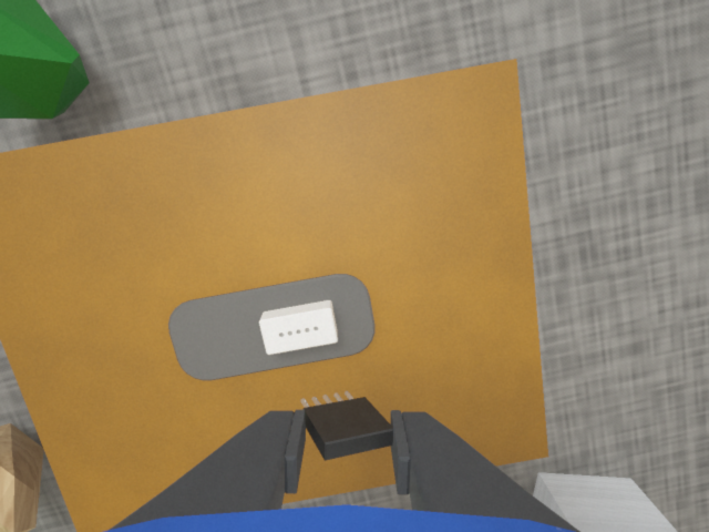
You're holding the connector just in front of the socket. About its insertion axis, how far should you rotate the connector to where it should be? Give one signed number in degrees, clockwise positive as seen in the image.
-11°
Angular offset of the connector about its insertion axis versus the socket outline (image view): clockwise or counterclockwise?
clockwise
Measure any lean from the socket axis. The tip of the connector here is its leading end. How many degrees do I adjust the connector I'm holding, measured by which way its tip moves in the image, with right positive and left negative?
19°
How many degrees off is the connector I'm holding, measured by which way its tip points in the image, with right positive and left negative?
-19°
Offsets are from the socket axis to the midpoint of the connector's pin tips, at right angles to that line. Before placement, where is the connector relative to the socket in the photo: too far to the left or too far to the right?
It's too far to the right.
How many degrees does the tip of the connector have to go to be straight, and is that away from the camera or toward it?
6°, toward the camera
